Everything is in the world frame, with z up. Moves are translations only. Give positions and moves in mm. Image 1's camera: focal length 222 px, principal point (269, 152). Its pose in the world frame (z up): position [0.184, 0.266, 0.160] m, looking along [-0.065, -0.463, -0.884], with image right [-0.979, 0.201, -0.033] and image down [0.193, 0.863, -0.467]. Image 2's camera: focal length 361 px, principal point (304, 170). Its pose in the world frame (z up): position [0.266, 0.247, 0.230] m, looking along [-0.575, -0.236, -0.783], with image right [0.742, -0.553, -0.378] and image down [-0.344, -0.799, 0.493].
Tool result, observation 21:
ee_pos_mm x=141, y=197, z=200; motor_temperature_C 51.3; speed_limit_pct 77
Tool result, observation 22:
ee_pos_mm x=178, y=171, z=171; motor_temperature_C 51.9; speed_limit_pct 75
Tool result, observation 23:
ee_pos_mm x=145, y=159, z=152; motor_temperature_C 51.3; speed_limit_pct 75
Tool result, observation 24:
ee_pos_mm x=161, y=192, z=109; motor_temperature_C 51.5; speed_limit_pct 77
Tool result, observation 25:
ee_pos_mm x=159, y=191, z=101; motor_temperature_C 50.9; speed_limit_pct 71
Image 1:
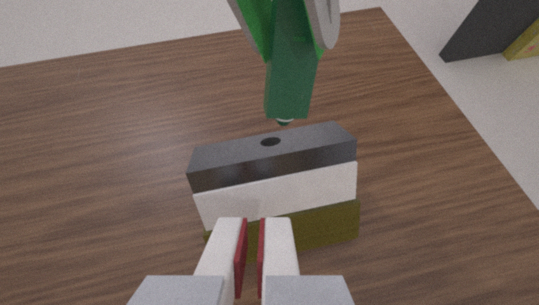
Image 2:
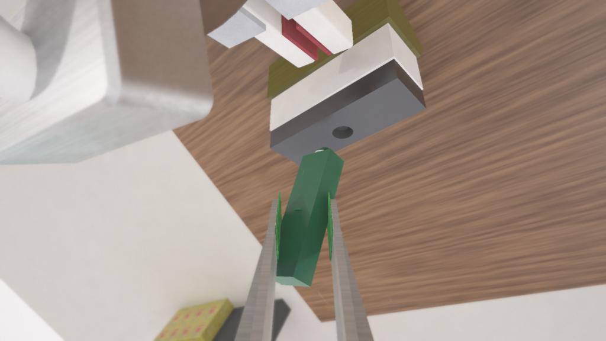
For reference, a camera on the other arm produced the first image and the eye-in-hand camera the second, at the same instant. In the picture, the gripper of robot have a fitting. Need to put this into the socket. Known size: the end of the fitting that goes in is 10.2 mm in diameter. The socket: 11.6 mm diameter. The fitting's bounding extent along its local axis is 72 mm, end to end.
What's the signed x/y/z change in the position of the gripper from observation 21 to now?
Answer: x=18, y=-6, z=-99
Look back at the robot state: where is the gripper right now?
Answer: x=159, y=191, z=101
